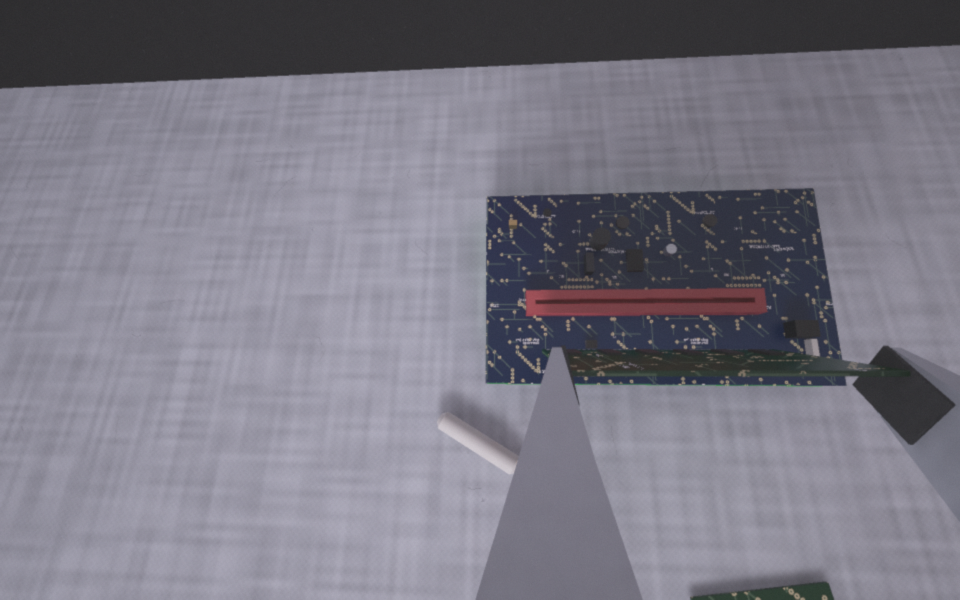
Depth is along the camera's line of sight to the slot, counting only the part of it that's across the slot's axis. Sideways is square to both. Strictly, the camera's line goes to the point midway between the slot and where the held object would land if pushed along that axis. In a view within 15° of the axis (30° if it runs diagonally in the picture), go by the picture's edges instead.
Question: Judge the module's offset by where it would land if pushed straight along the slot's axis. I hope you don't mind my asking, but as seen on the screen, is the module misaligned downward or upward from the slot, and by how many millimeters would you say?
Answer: Downward, 20.5 mm

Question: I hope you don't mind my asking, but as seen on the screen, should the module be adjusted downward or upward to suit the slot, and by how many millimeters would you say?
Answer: Upward, 20.5 mm

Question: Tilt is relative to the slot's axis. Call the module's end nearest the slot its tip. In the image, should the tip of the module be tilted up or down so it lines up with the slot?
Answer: down

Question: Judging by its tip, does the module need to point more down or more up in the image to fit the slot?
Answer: down
